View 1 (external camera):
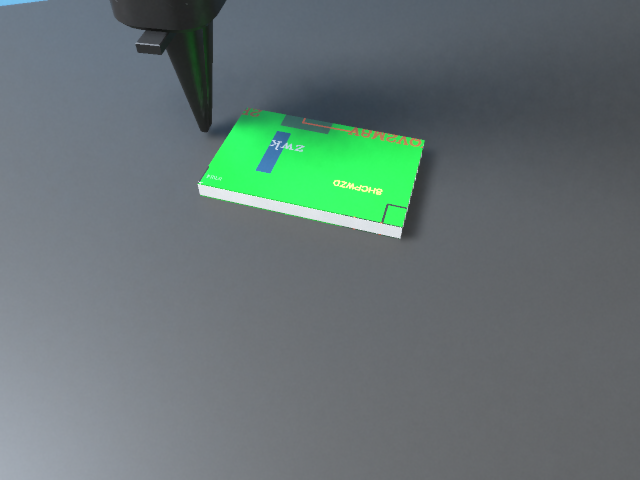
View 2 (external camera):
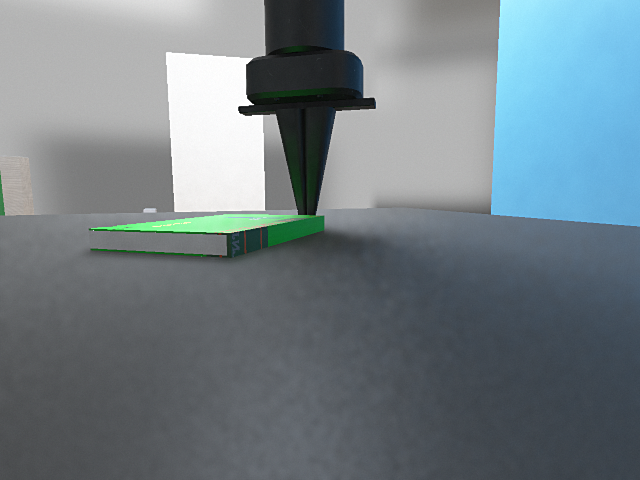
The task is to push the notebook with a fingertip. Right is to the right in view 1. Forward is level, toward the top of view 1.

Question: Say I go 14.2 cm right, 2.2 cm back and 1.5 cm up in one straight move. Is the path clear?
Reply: No.
